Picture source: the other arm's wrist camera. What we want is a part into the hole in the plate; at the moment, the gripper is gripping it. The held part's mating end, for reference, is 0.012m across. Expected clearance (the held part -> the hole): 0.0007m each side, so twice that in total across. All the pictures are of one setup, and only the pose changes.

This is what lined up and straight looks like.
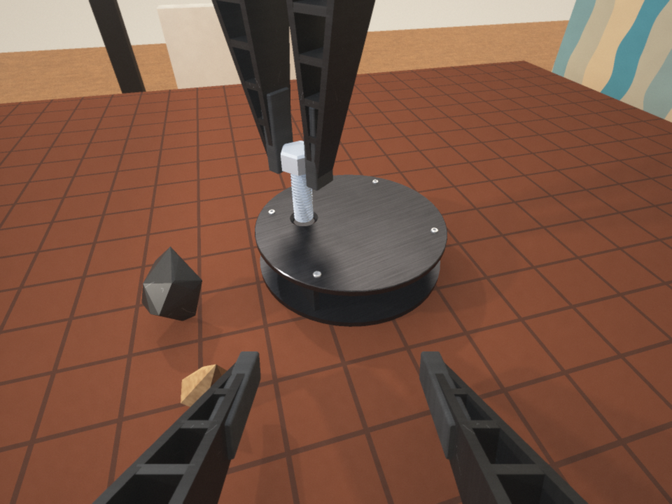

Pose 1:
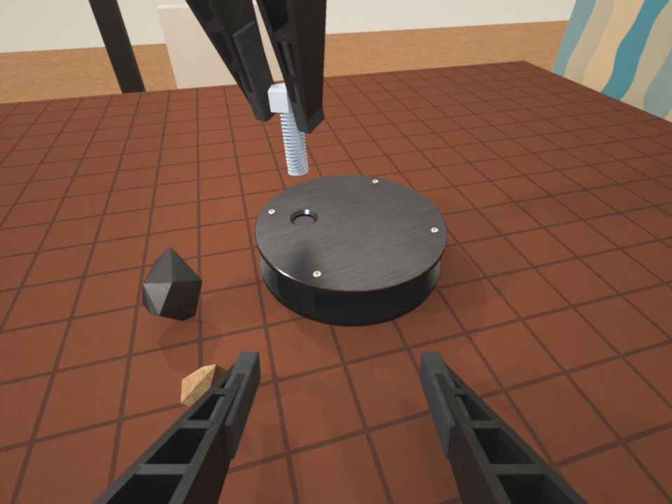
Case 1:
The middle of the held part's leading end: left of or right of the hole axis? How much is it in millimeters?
1.3 mm left
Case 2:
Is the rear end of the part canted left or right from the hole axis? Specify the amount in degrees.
3° left
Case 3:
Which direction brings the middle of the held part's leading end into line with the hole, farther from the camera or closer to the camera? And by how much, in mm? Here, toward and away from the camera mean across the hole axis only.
1.3 mm closer
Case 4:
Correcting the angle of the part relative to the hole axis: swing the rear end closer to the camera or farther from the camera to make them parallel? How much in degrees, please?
8° closer
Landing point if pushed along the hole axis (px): (301, 216)
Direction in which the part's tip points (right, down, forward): [0.06, 0.83, 0.56]
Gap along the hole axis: 30.6 mm
